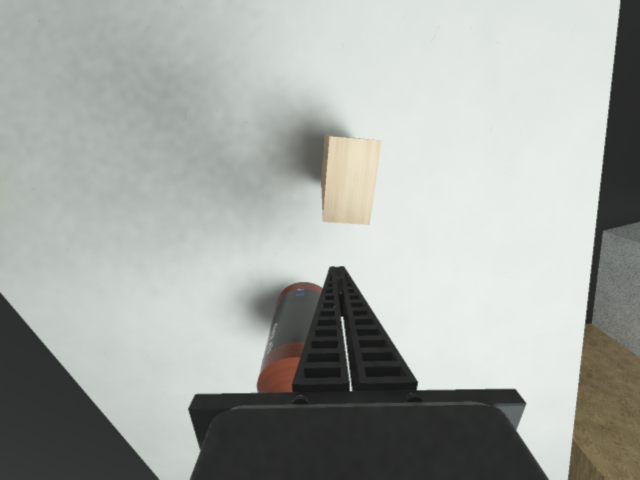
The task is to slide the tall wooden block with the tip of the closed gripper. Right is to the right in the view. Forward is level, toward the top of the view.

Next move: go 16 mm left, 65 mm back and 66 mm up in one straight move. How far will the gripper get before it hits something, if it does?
All the way
